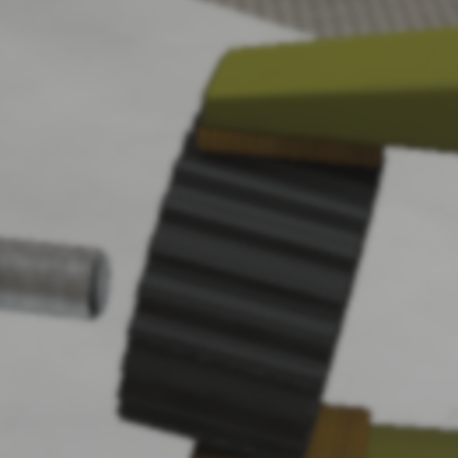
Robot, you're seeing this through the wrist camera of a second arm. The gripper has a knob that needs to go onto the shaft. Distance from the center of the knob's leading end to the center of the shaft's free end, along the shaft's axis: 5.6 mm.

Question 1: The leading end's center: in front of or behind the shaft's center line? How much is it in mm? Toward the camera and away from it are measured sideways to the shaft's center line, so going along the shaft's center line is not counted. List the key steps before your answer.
Leading end at [162, 263], shaft at [104, 285]
Gap along the axis ≈ 5.6 mm
Pushed straight on, it lands at [111, 258]
Its miss has a component of 4.5 px away from the viewer
Scale that way ≈ 1.96 px/mm
Offset = 4.5 / 1.96 = 2.3 mm
Answer: behind, 2.3 mm
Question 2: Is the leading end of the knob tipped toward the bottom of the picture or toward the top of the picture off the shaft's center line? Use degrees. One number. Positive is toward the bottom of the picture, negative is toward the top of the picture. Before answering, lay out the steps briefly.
Leading end at [162, 263]
20 mm back along its center line: [341, 312]
If it were straight, that would be at [346, 284]
The difference has a component of 29.3 px toward the bottom of the picture
At about 9.35 px/mm, that's 29.3 / 9.35 = 3.1 mm
Its tail end leans asin(3.1 / 20) = 9° that way, so its leading end points toward the top of the picture
Answer: -9
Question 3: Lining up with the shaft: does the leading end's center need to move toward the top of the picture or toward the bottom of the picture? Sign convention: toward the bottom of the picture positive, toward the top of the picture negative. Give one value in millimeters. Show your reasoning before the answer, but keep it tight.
Leading end at [162, 263], shaft at [104, 285]
Gap along the axis ≈ 5.6 mm
Pushed straight on, it lands at [111, 258]
Its miss has a component of 28.1 px toward the top of the picture
Scale that way ≈ 9.33 px/mm
Offset = 28.1 / 9.33 = 3.0 mm
Answer: 3.0
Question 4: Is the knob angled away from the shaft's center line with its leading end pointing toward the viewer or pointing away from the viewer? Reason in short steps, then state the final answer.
If it were straight, the knob would be seen about 79° from end-on
It's seen about 84° from end-on
Its tail end leans 84 - 79 = 5° away from the viewer, so its leading end points toward the viewer
Answer: toward
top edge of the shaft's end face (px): [107, 255]
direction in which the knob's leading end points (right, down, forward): [-0.96, -0.27, 0.01]
